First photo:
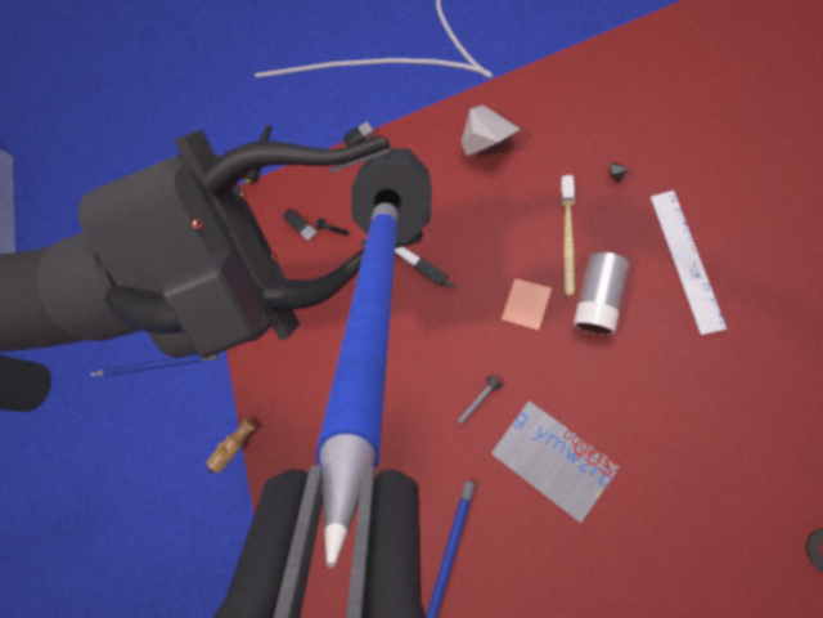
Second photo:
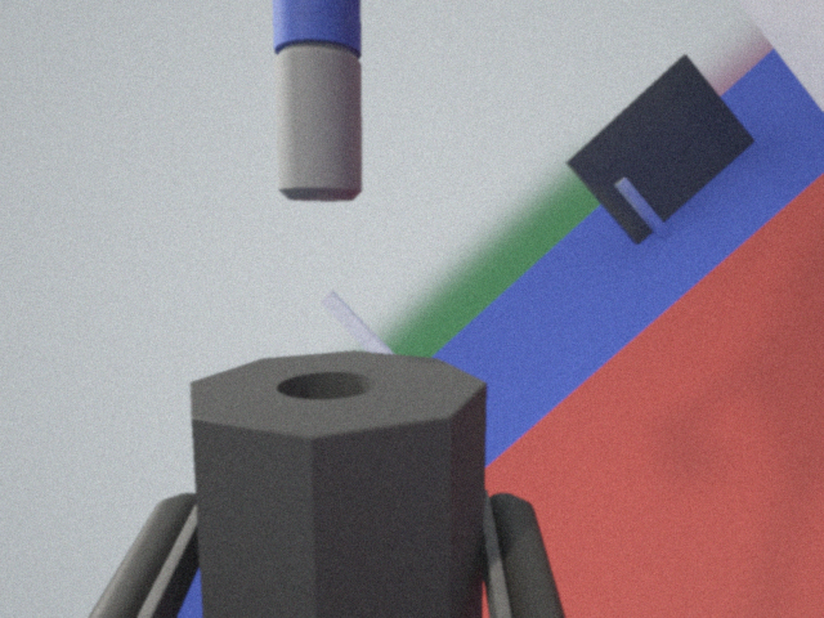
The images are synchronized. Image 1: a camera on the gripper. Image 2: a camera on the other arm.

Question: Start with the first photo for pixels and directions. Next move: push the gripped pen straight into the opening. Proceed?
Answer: Yes. It's lined up and straight, so slide it straight in.
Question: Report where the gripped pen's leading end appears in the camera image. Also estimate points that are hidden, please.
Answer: (385, 215)
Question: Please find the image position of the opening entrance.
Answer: (387, 202)
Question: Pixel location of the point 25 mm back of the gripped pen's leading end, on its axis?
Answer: (382, 235)
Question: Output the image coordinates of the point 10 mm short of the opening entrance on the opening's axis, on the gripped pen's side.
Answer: (386, 208)
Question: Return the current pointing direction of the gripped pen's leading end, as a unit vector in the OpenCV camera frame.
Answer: [0.00, -0.41, 0.91]
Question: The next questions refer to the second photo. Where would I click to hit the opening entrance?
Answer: (327, 384)
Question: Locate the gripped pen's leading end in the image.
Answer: (320, 200)
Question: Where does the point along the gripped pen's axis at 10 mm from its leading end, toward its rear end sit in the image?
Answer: (319, 103)
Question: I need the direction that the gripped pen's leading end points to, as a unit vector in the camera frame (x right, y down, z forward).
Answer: [-0.01, 0.99, 0.14]
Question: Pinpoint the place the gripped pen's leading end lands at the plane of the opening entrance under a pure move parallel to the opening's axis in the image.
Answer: (325, 384)
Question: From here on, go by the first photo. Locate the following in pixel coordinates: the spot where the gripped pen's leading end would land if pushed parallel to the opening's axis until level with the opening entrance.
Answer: (387, 201)
